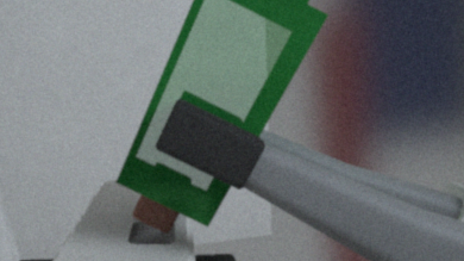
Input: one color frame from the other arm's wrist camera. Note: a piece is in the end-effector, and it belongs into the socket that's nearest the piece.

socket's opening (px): (152, 232)
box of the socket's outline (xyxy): [127, 221, 175, 244]
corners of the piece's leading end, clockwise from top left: (139, 200), (171, 216), (168, 234), (131, 216)
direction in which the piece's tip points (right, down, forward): [-0.43, 0.86, 0.29]
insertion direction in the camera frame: [0.00, 0.95, 0.30]
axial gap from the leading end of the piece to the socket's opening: 3 mm
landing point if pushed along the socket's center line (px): (152, 230)

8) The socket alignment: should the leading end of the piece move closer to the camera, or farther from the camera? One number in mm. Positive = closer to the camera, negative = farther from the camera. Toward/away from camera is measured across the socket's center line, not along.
2

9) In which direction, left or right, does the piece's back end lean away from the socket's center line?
right

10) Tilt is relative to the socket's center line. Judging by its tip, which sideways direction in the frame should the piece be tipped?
Right

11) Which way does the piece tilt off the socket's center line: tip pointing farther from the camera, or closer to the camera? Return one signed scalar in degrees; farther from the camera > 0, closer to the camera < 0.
1
